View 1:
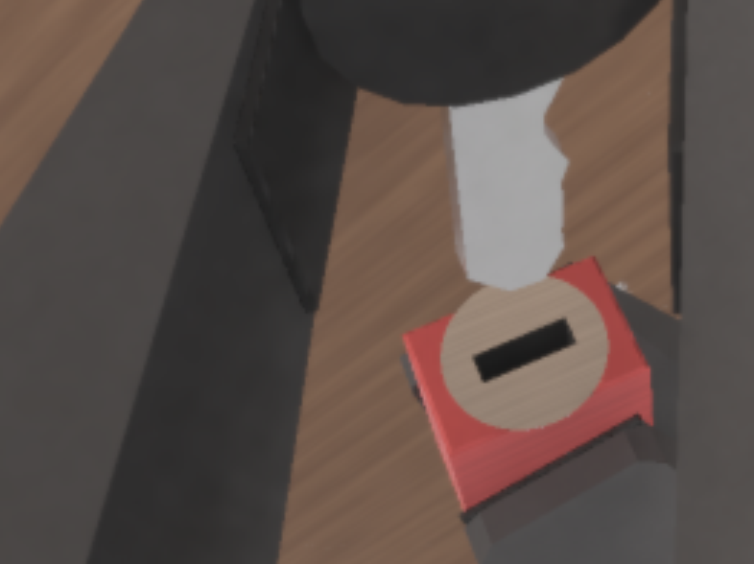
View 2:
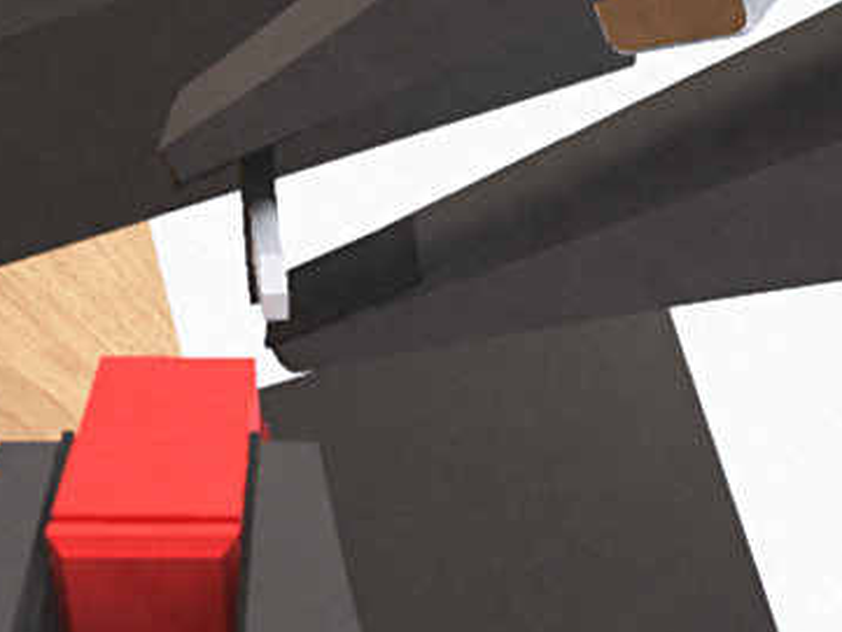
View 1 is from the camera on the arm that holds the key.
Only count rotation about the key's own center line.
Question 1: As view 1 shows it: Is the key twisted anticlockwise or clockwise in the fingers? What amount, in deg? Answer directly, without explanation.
Anticlockwise, 25 degrees
